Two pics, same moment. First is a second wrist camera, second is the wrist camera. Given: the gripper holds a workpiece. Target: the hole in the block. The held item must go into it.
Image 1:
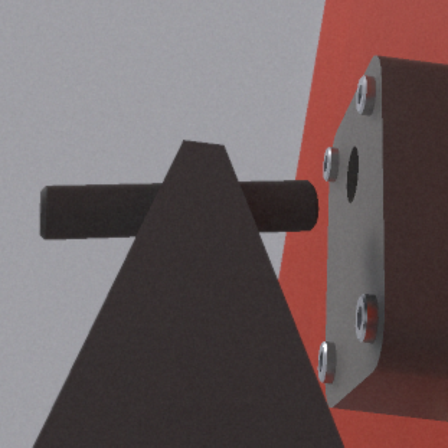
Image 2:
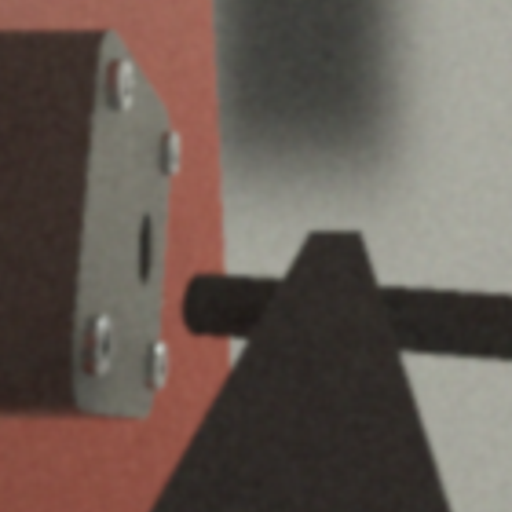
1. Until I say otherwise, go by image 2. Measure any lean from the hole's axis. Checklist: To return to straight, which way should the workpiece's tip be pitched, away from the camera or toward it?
The tip should be pitched 11° toward the camera.

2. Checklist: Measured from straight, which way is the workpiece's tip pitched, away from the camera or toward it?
The tip is pitched 11° away from the camera.

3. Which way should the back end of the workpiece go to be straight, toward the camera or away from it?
Away from the camera, by 11°.

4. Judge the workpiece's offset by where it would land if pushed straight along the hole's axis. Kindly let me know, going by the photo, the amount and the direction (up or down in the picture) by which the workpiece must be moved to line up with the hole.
Up, 6 mm

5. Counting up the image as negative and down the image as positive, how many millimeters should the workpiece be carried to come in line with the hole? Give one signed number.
-6 mm

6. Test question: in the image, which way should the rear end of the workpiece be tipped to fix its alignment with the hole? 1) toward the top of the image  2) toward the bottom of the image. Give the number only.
1

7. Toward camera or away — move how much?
8 mm away from the camera.

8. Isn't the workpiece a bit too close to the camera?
Yes

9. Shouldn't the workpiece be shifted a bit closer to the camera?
No
